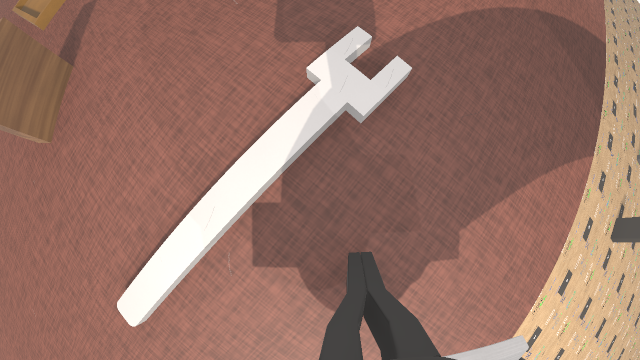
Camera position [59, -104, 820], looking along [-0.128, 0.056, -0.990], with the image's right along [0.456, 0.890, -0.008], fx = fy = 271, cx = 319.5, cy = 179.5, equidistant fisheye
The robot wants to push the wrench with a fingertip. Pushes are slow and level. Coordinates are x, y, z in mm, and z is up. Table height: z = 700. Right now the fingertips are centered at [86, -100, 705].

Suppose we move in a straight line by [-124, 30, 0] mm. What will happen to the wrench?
It slides, and turns counterclockwise by about 30° (seen from above).

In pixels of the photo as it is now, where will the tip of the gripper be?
[295, 22]

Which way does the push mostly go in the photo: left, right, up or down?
up

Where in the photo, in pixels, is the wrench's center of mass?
[254, 172]
